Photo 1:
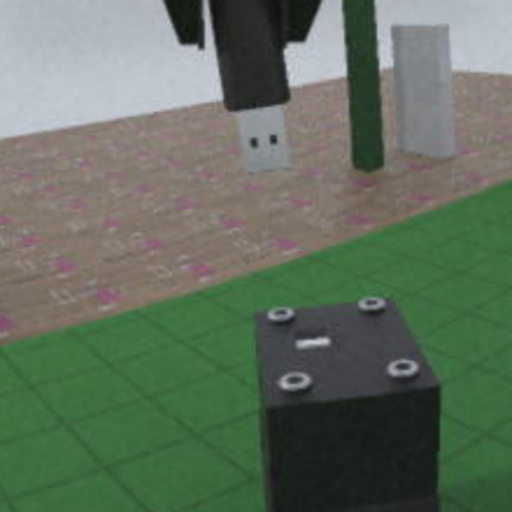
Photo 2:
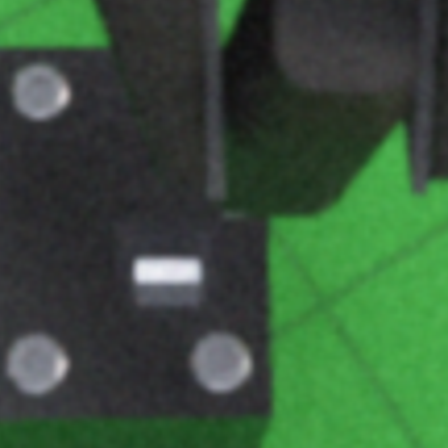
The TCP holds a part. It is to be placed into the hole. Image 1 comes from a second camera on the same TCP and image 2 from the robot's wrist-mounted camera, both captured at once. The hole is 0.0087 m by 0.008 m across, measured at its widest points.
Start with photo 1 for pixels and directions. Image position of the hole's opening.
(312, 338)
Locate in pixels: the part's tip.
(267, 167)
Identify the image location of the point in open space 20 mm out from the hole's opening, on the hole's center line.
(307, 244)
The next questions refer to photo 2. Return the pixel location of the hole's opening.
(168, 269)
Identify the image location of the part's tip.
(252, 177)
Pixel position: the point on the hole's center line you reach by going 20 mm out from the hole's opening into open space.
(173, 219)
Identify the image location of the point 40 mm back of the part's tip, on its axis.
(333, 37)
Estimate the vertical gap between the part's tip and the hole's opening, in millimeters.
35.5 mm
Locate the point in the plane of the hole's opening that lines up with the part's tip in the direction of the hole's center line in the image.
(230, 272)
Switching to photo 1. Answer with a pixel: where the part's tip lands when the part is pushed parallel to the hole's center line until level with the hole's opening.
(278, 341)
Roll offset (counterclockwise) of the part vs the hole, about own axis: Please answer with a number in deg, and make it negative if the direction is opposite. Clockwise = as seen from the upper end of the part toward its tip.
0.0
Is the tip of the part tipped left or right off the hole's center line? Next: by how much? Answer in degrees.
Right, 4.4°
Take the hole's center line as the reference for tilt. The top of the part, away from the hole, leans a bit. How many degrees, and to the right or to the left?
4.4° to the left
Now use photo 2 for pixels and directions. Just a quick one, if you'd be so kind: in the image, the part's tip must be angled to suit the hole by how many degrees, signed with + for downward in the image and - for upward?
+2.2°
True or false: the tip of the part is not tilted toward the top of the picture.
False
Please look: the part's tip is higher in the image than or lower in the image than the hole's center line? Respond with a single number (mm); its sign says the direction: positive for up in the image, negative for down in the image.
-0.3
